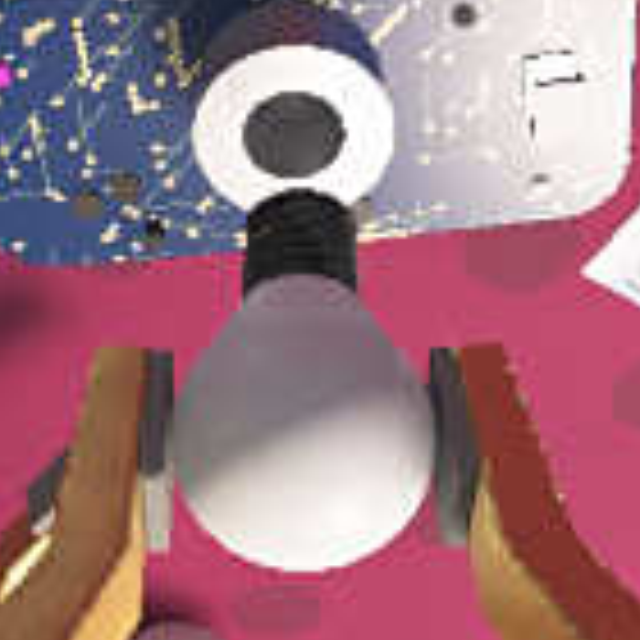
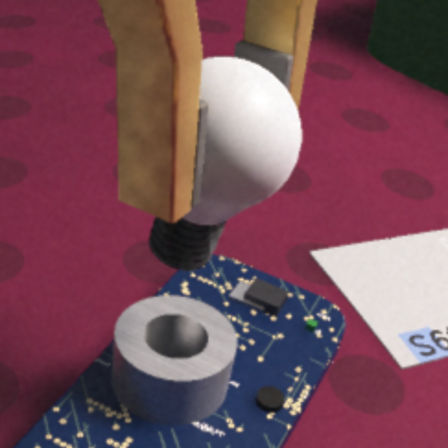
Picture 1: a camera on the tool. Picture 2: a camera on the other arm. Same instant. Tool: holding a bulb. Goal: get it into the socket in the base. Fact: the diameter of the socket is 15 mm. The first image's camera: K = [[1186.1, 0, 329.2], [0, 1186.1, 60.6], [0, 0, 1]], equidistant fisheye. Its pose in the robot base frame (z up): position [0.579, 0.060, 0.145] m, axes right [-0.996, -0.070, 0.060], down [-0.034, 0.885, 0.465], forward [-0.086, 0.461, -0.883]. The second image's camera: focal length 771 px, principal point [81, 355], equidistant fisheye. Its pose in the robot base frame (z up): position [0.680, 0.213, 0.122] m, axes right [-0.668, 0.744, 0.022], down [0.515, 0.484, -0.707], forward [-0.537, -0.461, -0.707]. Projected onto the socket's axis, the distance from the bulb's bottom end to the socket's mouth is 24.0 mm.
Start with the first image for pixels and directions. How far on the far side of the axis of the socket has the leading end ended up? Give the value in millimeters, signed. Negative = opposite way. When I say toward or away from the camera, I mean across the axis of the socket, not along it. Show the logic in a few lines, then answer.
The first image: leading end at [300, 222], socket at [294, 136]
The second image: leading end at [179, 247], socket at [176, 335]
Let g be the gap along the axis, d the offset away from the first image's camera, and s the offset to the right in the first image
s ≈ 0.1 mm
In the first image it looks 10.6 mm out along the axis: 0.52 g + 0.85 d = 10.6
In the second image it looks 18.3 mm out along the axis: 0.73 g - 0.28 d + 0.62 s = 18.3
Solving: g = 24.1 mm, d = -2.3 mm
Answer: -2.3
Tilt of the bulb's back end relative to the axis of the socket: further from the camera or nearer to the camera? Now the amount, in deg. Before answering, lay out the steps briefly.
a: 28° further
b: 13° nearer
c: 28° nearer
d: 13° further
Leading end at [300, 222]
30 mm back along its center line: [302, 431]
If it were straight, that would be at [312, 391]
The difference has a component of 44.2 px further from the camera
At about 6.72 px/mm, that's 44.2 / 6.72 = 6.6 mm
Its back end leans asin(6.6 / 30) = 13° that way, so its leading end points nearer to the camera
Answer: d
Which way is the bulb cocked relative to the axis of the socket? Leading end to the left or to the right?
right
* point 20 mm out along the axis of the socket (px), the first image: [299, 218]
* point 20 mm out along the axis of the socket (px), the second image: [186, 267]
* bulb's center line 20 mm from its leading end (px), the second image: [206, 177]
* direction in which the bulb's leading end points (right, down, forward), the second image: [-0.17, 0.57, 0.80]
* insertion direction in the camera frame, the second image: [-0.02, 0.71, 0.71]
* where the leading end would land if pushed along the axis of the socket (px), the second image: [168, 331]
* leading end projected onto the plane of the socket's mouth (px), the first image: [293, 122]
